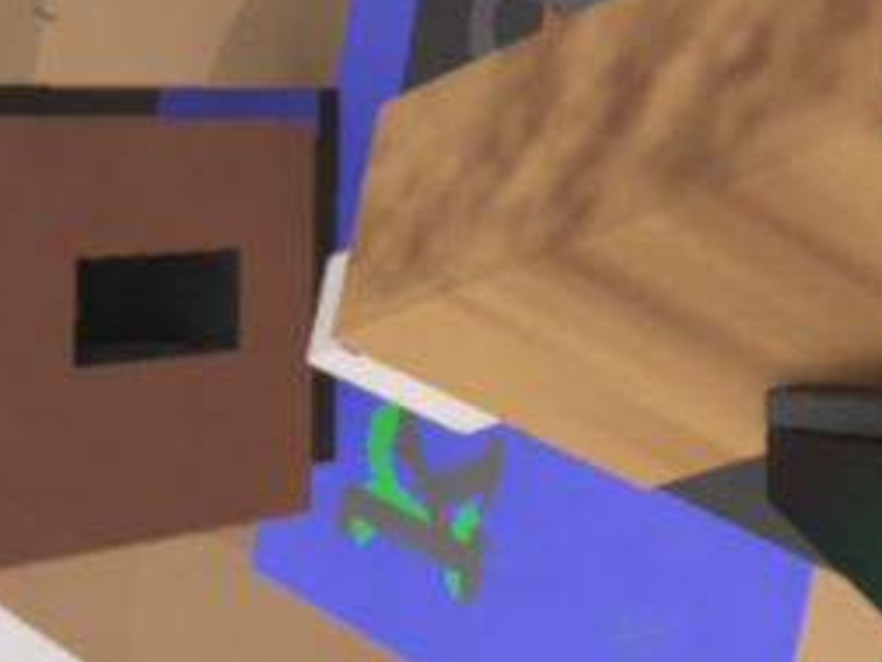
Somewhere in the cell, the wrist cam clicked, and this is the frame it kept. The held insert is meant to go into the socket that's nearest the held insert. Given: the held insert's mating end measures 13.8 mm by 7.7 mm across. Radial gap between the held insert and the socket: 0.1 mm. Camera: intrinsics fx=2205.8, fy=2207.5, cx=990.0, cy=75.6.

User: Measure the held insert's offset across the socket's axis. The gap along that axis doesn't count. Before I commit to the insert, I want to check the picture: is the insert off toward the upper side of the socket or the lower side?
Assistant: It's off toward the lower side in the picture.
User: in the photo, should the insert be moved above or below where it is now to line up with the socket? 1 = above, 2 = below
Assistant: 1
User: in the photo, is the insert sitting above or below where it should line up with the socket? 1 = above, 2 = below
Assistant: 2
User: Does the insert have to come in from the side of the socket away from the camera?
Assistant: Yes
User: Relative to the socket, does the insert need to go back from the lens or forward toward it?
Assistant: Forward toward the lens, 2.2 mm.
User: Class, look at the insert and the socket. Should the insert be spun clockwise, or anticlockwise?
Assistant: anticlockwise
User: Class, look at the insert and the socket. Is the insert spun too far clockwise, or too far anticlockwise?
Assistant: clockwise
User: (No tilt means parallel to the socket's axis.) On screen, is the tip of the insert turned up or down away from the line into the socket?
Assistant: down
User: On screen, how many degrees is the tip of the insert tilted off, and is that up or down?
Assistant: 18°, down
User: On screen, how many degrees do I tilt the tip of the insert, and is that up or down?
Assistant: 18°, up
